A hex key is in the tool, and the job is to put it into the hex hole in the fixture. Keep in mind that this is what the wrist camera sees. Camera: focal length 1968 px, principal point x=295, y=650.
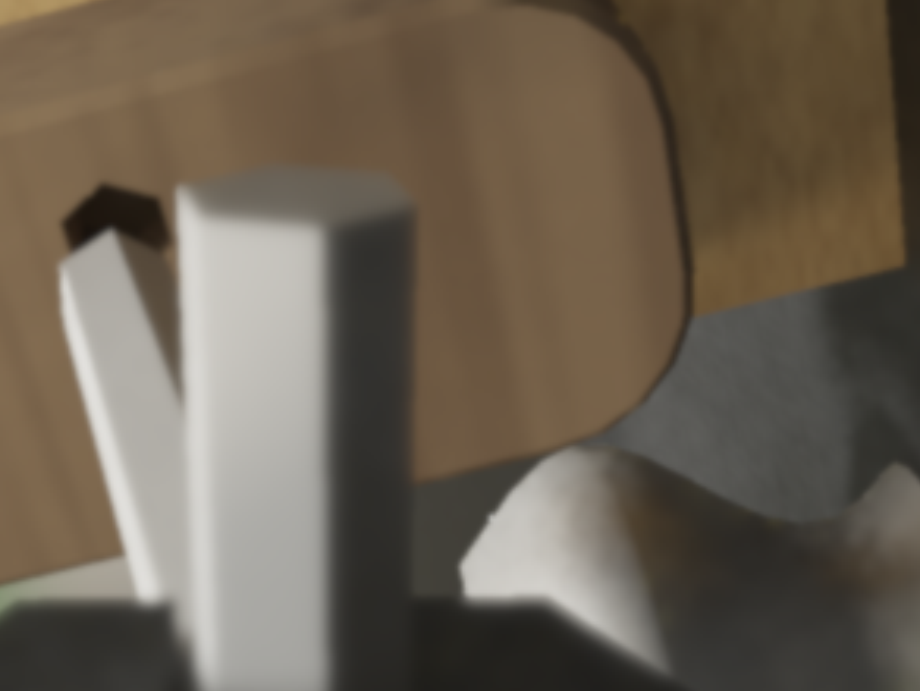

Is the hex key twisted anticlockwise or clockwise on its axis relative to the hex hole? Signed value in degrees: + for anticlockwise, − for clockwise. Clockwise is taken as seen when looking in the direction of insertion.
-14
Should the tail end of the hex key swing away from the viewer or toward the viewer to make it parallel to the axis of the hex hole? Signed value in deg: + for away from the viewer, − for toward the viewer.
7
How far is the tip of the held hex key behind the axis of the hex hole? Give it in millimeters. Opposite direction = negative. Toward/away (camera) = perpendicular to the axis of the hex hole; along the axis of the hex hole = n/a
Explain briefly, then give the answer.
Tip at x=114, y=286, hex hole at x=118, y=237
Gap along the axis ≈ 8.4 mm
Pushed straight in, it lands at x=117, y=236
Its miss has a component of 0.0 px toward the viewer
Scale that way ≈ 13.72 px/mm
Offset = 0.0 / 13.72 = 0.0 mm
Answer: 0.0
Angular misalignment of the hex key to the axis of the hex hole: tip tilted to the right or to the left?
Left
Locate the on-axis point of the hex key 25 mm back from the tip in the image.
x=163, y=423
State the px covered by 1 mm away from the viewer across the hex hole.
13.7
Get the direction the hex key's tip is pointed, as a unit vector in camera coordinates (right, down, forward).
[-0.19, -0.46, 0.87]
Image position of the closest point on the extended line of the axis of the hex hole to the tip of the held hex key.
x=115, y=286
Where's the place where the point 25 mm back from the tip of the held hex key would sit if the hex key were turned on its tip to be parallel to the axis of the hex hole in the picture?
x=105, y=473
